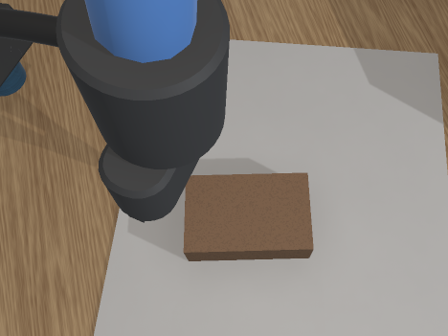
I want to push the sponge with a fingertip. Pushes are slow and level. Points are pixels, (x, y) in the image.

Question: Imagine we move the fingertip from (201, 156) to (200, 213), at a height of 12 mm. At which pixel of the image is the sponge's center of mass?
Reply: (247, 217)

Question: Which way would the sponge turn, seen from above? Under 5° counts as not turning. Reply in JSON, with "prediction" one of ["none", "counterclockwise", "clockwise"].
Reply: {"prediction": "counterclockwise"}
